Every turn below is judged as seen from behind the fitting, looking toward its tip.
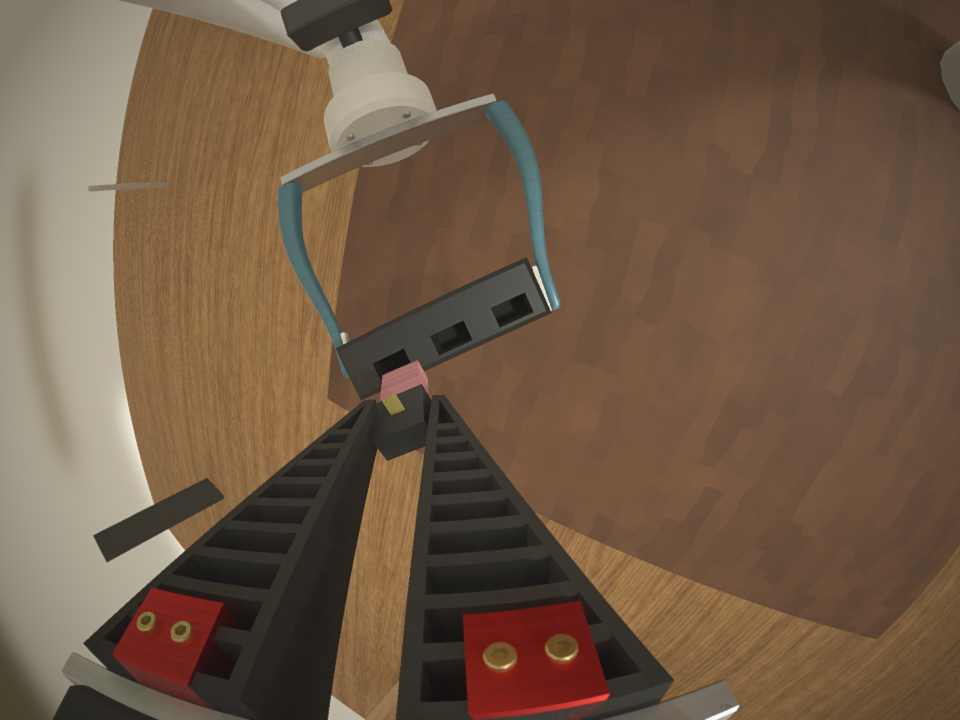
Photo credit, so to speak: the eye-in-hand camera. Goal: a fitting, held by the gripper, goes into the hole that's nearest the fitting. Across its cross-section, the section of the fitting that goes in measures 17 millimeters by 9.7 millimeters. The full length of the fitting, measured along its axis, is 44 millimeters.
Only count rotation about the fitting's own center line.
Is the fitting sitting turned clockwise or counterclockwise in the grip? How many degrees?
19° counterclockwise

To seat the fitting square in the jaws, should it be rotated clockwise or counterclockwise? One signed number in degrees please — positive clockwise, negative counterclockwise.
+19

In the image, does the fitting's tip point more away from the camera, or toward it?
Away
